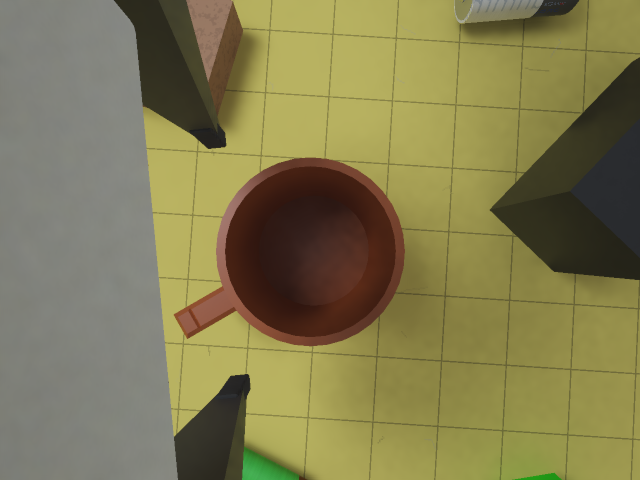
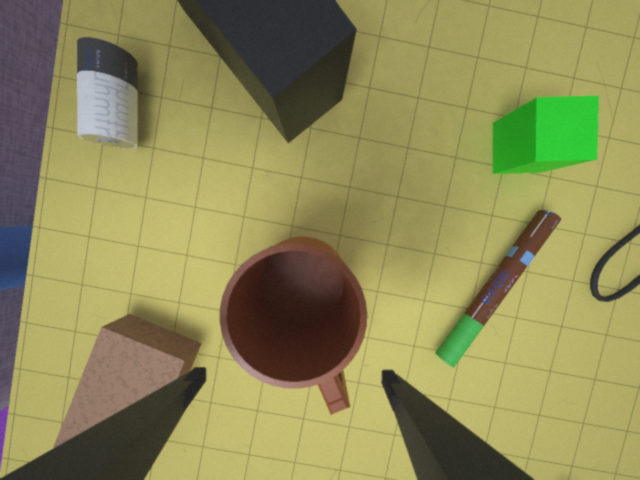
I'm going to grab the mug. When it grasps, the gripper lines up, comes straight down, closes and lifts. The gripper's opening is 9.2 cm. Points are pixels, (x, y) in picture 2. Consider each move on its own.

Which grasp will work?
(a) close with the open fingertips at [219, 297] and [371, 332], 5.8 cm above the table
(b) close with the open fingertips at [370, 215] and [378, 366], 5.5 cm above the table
(a)

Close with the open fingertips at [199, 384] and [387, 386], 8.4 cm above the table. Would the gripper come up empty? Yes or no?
Yes

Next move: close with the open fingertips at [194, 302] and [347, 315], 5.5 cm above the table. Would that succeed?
No
